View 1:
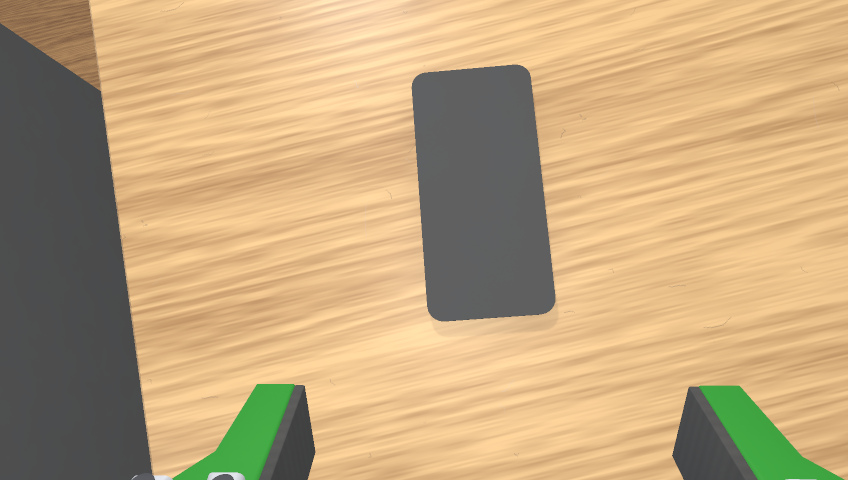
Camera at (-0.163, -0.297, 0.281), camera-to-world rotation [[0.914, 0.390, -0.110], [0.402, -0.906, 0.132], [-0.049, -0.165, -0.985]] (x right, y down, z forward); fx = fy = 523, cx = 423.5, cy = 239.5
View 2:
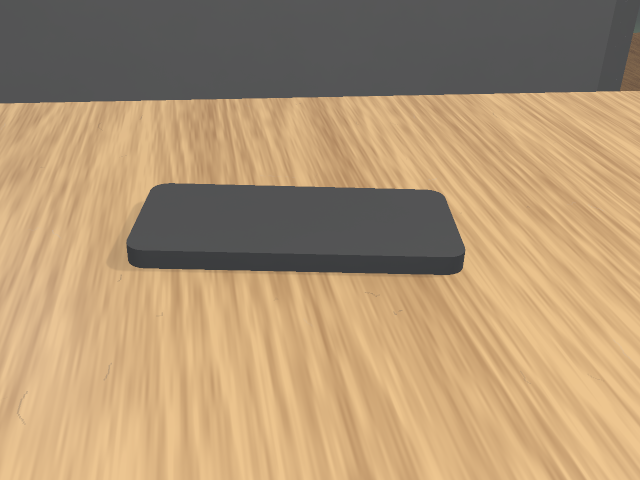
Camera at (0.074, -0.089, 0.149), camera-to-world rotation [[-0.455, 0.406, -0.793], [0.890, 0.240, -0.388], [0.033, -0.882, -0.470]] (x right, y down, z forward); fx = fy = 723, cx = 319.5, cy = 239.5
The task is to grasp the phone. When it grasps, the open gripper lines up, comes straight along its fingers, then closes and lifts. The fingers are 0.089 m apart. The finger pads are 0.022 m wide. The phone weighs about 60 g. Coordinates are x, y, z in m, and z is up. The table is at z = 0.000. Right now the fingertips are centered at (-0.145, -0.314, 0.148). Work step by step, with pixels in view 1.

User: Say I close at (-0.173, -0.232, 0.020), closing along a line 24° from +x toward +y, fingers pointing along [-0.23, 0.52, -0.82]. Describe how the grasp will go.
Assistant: Open fingertips: (395, 202) and (570, 199)
Their height above the table: 0.020 m
Way in: clear.
Between the pads: nothing. They close 0.007 m short of it.
Answer: The fingers miss it, and close on air.
